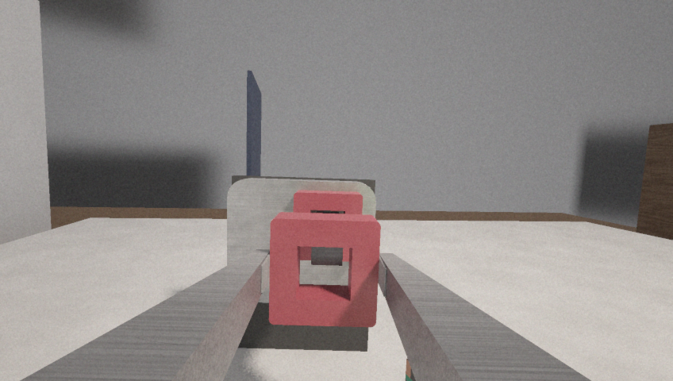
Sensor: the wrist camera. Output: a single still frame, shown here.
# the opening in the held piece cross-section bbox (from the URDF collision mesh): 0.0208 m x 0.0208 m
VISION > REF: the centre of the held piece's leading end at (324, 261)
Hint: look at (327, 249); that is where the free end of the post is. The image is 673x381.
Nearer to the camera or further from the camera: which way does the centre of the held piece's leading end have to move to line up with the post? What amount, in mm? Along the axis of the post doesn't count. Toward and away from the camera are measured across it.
Nearer, 2.5 mm
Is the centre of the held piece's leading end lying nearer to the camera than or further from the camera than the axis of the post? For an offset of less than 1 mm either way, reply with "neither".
Further
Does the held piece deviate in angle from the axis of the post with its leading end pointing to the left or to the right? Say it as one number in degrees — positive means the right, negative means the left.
0
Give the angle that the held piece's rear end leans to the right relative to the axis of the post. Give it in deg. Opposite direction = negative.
0
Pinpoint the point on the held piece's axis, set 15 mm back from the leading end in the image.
(324, 273)
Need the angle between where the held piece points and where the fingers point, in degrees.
0°
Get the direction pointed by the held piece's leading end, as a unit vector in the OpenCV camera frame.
[0.00, -0.09, 1.00]
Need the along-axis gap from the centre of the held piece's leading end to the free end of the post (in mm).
8.0 mm
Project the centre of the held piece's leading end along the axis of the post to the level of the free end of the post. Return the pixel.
(324, 255)
